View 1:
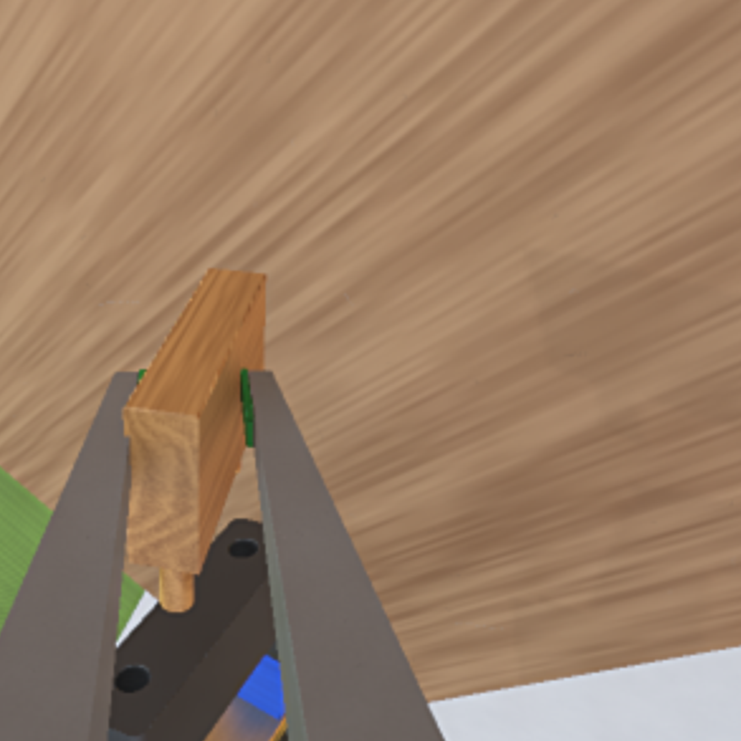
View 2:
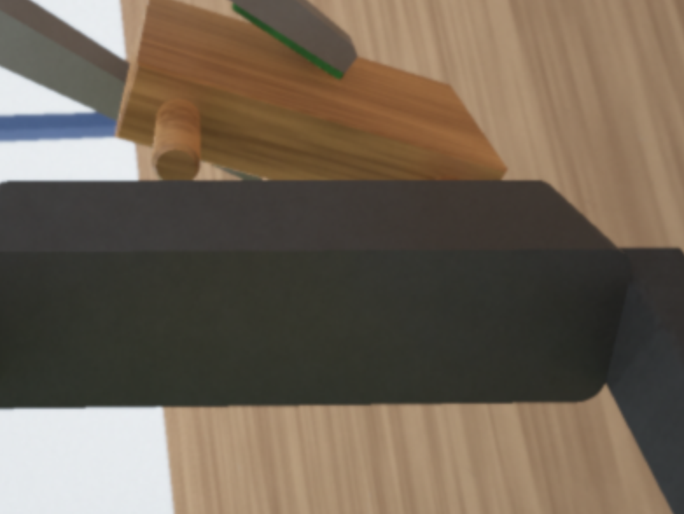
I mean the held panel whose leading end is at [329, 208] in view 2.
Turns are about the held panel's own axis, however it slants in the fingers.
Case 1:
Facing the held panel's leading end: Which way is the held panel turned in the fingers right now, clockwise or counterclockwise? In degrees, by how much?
15° counterclockwise
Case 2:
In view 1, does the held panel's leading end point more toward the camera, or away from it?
Away
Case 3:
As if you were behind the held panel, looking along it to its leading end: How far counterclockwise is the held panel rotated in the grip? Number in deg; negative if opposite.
-15
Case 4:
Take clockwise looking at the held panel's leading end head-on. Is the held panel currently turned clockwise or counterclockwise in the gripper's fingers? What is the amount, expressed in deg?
15° counterclockwise
